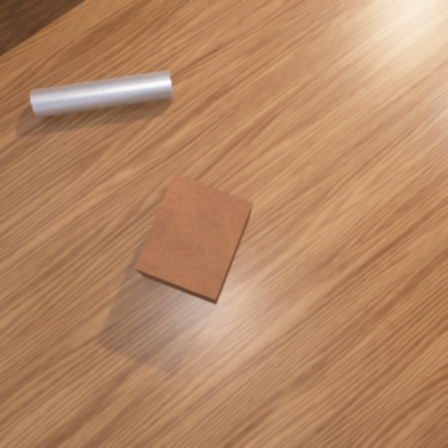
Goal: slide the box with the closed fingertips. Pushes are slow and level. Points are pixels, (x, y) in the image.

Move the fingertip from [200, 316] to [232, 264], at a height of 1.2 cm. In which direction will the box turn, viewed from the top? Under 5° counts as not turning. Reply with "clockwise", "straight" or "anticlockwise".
anticlockwise
